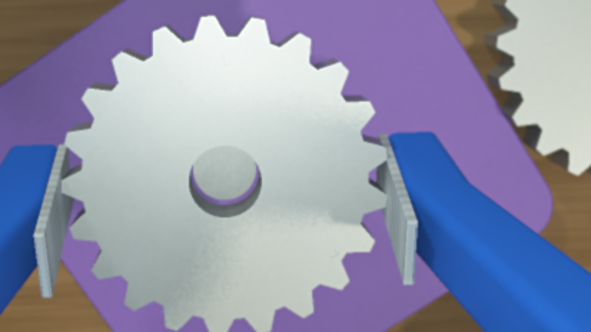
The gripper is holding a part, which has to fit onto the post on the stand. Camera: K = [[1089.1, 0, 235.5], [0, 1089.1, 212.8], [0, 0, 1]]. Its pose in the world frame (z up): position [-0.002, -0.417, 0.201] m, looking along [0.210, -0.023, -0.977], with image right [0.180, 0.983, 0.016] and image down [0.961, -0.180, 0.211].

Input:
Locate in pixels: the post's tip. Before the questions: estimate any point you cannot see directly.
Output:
[224, 169]

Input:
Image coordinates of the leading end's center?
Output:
[224, 170]

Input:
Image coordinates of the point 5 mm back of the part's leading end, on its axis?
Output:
[225, 176]

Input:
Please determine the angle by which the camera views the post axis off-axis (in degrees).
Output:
10

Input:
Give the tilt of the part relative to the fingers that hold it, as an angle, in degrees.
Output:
17

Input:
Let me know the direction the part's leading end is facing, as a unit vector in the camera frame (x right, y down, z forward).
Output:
[-0.02, -0.21, 0.98]

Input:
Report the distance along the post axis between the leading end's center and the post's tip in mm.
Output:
Unclear when looking along the axis: probably 0 to 13 mm. A look from the side would help.

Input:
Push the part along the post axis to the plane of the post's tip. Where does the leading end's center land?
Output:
[224, 169]

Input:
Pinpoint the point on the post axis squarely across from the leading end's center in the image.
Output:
[224, 170]

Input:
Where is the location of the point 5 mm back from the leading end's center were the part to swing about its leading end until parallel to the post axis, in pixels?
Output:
[224, 176]

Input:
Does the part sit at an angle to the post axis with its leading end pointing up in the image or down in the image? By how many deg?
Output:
0°

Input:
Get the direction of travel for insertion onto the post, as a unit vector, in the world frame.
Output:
[0.00, 0.00, -1.00]

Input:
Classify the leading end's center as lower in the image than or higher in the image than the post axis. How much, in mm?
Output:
0.0 mm

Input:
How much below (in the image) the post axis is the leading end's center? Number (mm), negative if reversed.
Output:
0.0

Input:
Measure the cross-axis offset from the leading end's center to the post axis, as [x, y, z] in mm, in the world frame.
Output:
[0.0, 0.0, 0.0]

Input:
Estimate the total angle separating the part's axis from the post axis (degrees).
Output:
0
